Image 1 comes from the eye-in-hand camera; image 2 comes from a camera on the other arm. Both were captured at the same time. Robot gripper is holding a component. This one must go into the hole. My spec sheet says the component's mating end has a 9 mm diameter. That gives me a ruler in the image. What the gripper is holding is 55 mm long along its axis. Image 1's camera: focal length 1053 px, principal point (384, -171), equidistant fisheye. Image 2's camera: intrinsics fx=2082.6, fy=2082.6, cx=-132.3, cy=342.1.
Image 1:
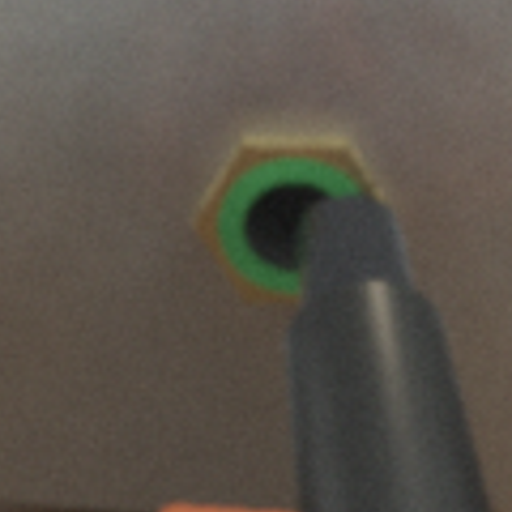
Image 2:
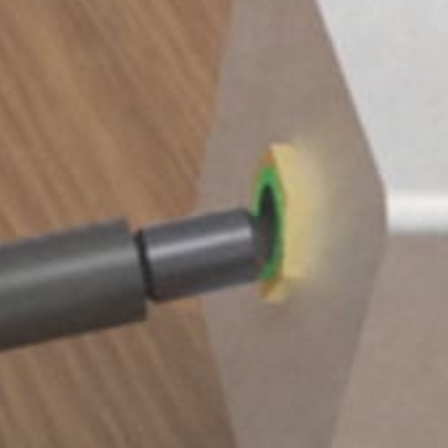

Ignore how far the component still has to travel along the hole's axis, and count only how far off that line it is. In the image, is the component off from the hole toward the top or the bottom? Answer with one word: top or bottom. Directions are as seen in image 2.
bottom
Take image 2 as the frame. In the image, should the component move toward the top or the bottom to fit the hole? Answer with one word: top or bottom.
top
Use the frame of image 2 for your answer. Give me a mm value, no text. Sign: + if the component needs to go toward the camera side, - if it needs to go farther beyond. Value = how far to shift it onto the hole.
-4
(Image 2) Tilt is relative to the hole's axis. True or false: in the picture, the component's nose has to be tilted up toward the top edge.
False
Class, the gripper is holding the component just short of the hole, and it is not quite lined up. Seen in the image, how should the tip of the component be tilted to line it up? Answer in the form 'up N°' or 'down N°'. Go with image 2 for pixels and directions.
down 12°
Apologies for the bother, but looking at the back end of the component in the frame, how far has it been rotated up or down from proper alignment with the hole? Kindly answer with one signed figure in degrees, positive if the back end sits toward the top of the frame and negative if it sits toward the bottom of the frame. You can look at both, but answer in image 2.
-12°
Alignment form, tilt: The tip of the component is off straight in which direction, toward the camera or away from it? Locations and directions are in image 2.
The tip is off straight by 6° toward the camera.
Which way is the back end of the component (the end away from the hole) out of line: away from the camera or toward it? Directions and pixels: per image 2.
Away from the camera
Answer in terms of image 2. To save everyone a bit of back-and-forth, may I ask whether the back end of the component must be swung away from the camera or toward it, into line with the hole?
Toward
